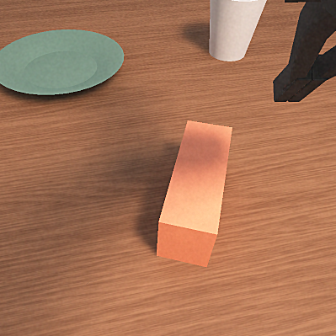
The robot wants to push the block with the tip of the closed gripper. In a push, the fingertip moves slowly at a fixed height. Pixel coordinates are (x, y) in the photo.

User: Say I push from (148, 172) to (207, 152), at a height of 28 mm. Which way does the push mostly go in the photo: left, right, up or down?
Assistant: right

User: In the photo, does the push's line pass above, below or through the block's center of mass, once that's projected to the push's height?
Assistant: Above it

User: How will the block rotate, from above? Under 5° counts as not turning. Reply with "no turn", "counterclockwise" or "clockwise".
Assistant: clockwise
